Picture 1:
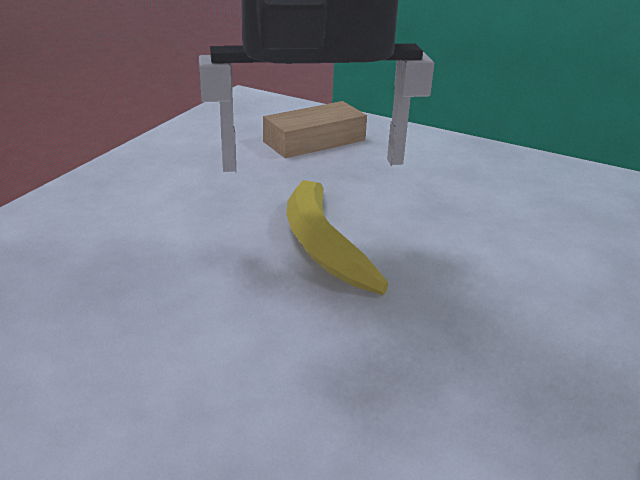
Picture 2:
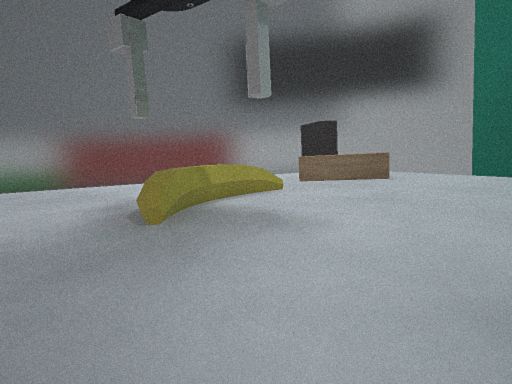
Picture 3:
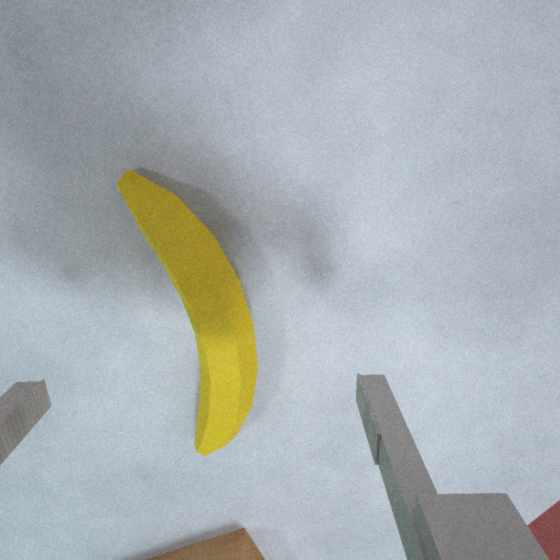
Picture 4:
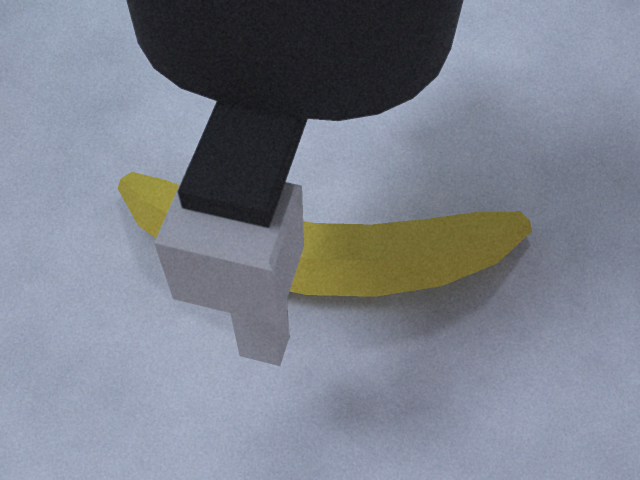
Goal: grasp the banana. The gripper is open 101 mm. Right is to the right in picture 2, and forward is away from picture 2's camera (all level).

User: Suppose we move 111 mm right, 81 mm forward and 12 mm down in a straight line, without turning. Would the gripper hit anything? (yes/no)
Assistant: no
